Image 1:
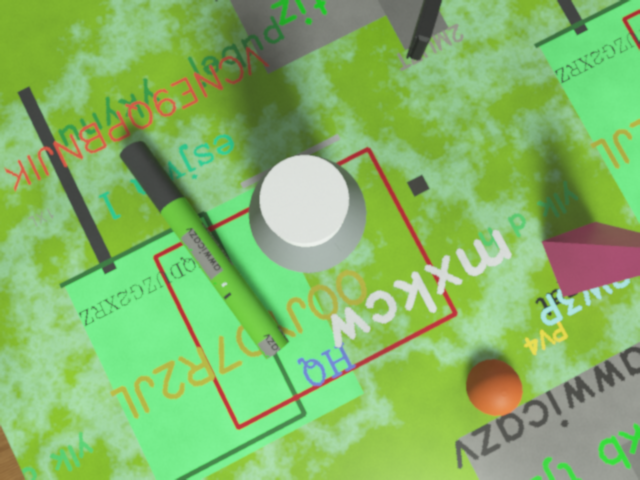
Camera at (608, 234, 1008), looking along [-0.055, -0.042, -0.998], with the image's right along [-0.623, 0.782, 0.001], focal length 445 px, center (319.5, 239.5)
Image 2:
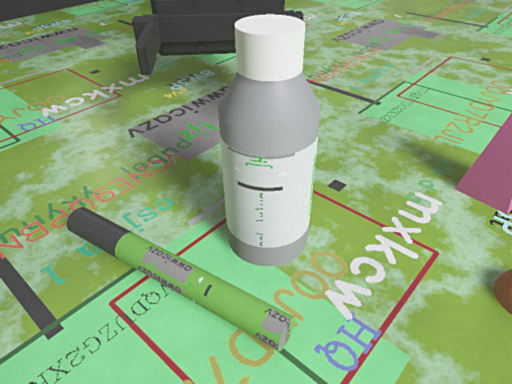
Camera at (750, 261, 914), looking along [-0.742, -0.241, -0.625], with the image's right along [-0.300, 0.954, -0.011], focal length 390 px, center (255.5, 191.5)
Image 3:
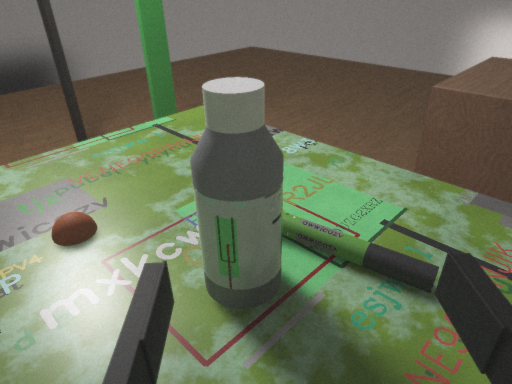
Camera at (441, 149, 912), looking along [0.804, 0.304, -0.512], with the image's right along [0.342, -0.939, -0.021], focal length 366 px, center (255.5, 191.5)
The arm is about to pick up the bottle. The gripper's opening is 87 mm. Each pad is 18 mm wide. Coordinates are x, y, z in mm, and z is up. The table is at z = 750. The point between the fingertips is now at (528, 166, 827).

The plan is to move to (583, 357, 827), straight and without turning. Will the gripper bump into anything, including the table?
Yes

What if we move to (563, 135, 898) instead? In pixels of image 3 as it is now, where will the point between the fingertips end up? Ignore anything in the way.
(458, 26)

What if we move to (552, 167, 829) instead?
(318, 228)
